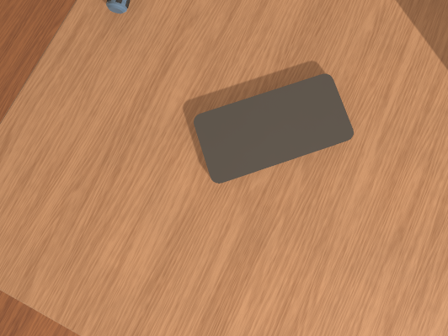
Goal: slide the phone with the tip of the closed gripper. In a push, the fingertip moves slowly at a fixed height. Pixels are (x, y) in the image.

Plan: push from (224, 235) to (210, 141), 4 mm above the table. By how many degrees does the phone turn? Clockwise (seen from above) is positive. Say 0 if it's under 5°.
23
